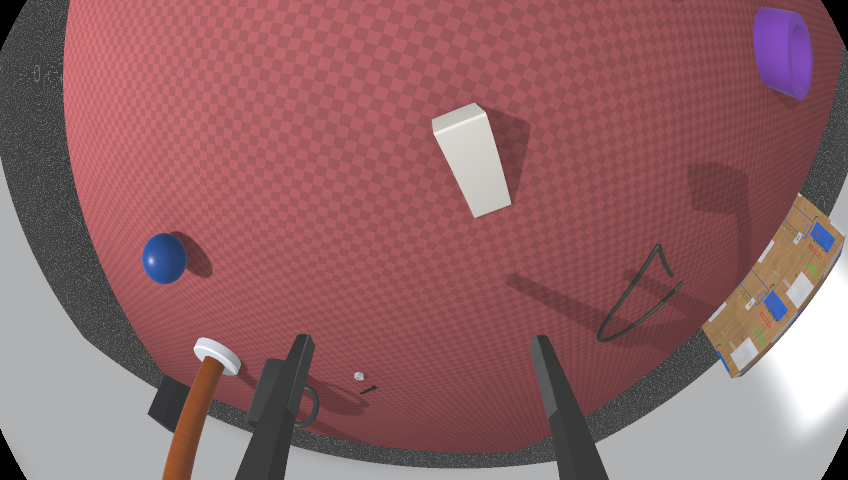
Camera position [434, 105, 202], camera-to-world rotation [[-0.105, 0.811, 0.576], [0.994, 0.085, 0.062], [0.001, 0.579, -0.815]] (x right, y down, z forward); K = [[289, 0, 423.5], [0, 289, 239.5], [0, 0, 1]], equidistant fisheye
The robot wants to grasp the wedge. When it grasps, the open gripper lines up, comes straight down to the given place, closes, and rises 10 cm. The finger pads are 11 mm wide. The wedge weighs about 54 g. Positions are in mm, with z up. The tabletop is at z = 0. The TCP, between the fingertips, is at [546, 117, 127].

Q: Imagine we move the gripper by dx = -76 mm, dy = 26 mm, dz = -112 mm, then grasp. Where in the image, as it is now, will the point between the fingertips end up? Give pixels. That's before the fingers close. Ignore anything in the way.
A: [474, 122]

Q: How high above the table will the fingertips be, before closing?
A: 15 mm

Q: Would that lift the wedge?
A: Yes.
